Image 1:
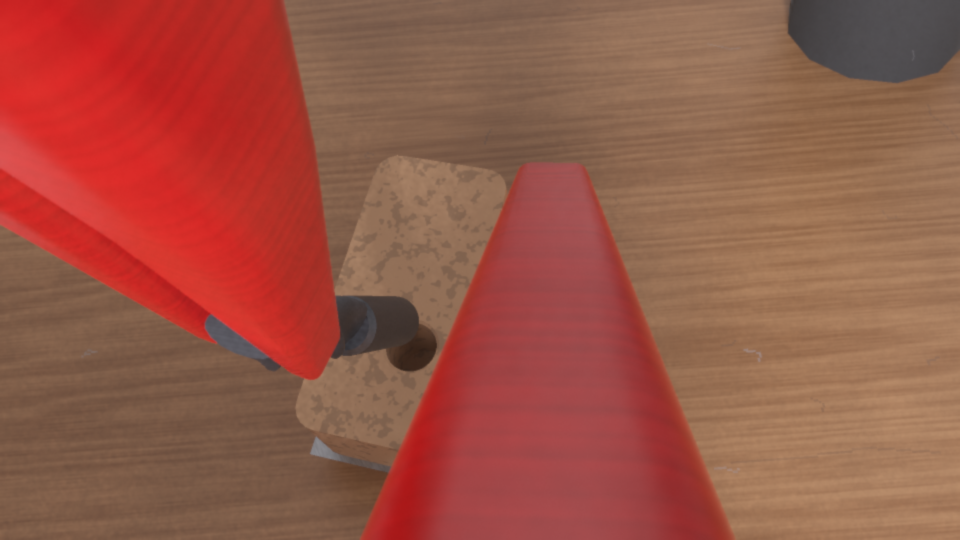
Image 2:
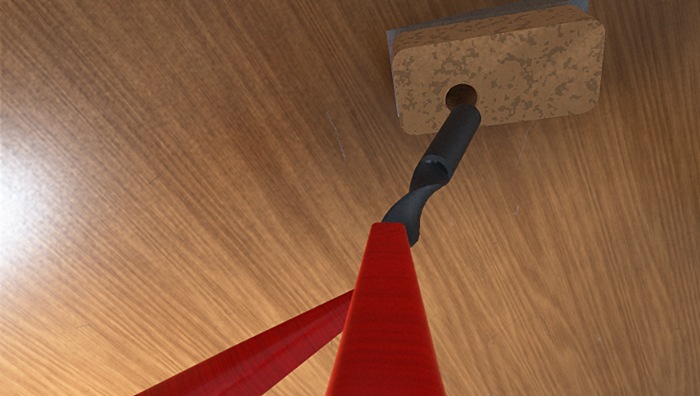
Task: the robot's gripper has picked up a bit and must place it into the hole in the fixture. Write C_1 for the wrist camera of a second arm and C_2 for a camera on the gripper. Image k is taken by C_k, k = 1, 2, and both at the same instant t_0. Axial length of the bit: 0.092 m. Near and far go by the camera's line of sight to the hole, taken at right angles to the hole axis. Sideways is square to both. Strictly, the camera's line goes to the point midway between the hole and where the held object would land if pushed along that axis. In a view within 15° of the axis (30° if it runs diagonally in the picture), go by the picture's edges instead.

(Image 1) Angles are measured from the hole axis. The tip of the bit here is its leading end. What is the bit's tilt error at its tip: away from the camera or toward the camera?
The tip is off by 18.9° away from the camera.

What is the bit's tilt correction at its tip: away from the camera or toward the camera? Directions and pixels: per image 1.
The tip needs 18.9° toward the camera.

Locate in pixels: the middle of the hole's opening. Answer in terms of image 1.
(410, 346)

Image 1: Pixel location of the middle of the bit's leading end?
(395, 321)

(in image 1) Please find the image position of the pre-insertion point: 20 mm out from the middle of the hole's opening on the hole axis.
(395, 318)

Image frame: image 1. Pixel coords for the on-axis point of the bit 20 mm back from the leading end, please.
(373, 323)

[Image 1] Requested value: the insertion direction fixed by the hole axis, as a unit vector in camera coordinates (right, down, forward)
[0.12, 0.42, 0.90]

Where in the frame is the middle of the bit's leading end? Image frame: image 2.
(466, 116)

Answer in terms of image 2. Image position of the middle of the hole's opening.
(461, 99)

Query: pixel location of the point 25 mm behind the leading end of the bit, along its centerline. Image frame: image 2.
(448, 147)

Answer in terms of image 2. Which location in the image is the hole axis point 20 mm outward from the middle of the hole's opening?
(467, 118)

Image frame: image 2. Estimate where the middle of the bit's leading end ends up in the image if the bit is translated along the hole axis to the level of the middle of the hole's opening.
(461, 99)

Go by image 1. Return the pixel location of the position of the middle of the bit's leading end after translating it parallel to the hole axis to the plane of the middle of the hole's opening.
(409, 346)

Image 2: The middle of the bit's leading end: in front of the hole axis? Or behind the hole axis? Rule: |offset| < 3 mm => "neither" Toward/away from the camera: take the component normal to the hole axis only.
neither
